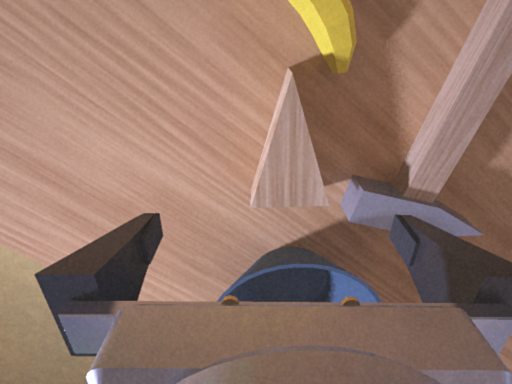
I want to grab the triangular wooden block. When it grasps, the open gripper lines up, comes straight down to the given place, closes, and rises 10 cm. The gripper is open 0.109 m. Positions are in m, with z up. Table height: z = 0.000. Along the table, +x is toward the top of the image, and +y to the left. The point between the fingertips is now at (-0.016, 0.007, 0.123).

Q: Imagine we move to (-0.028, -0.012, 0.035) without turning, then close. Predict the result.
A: The fingers miss it, and close on air.

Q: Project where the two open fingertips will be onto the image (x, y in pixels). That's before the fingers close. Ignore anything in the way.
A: (221, 171) and (367, 172)
